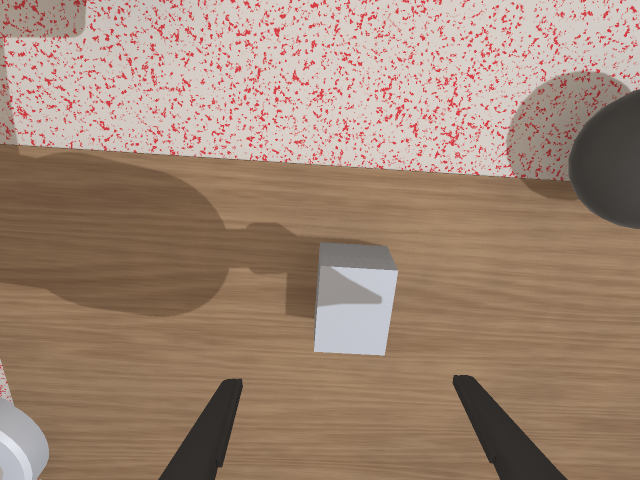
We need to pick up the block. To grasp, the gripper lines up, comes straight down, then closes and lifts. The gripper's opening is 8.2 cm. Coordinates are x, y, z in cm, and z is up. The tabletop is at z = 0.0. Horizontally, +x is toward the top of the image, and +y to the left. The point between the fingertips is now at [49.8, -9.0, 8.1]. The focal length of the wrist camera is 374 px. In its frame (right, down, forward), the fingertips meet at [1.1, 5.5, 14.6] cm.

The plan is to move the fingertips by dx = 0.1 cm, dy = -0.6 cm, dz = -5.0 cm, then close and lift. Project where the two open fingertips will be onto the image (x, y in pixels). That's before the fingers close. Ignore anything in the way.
[273, 311] and [432, 308]

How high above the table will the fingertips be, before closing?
3.1 cm

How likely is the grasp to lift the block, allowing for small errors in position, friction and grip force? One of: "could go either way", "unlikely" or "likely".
could go either way
